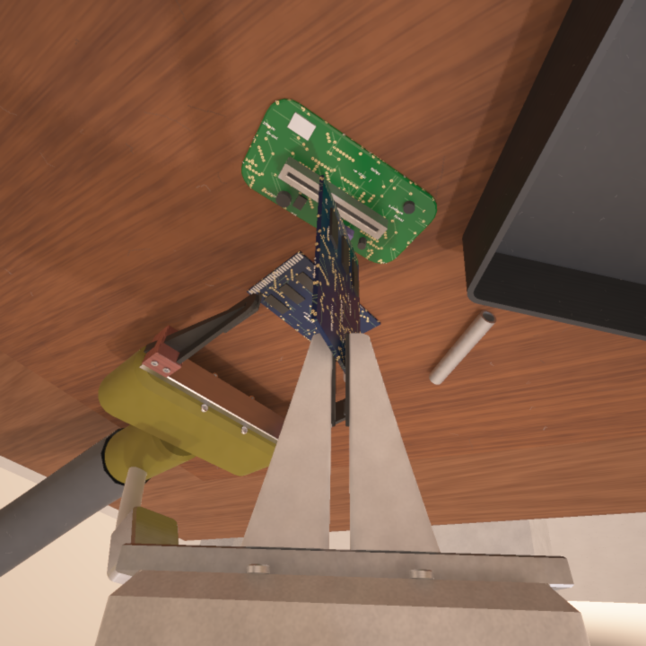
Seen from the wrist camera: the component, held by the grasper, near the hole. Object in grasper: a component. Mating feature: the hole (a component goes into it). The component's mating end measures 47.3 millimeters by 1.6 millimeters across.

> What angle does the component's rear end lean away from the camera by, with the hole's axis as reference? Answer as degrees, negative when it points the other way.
5
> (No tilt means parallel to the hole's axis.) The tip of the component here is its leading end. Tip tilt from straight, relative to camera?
5° toward the camera.
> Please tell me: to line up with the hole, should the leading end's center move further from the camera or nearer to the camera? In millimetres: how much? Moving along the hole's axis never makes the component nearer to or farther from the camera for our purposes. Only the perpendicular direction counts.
3 mm further
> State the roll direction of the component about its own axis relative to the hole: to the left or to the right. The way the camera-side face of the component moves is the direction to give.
Right
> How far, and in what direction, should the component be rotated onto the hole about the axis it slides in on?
41 degrees counterclockwise
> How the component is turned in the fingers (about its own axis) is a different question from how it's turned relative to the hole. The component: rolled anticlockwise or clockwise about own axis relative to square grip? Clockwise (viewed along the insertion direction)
Anticlockwise
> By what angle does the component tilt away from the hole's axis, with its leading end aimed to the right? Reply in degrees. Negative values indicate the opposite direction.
-9
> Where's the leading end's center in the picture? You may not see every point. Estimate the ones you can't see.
(341, 222)
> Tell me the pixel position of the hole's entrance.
(334, 203)
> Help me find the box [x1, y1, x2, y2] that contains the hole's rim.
[286, 172, 378, 232]
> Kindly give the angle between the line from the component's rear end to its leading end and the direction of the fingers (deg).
0
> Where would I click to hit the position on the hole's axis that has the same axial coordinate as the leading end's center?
(327, 225)
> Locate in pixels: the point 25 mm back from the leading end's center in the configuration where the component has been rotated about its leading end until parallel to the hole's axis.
(331, 260)
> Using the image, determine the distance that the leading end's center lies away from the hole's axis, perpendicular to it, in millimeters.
6
